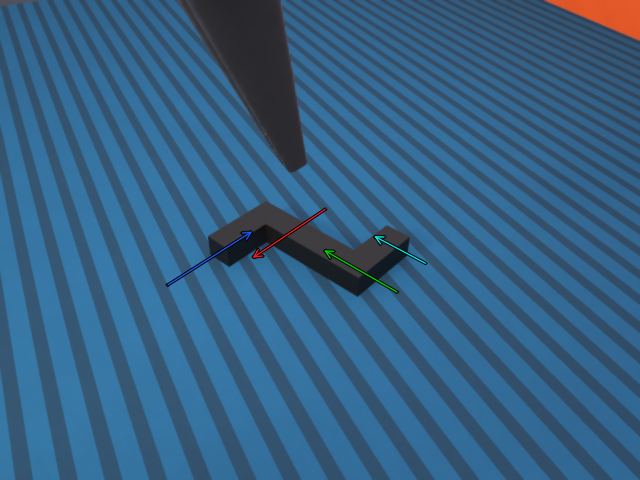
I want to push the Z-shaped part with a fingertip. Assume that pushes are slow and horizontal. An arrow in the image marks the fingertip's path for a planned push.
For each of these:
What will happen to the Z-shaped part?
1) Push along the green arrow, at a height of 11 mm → It slides along with almost no turn.
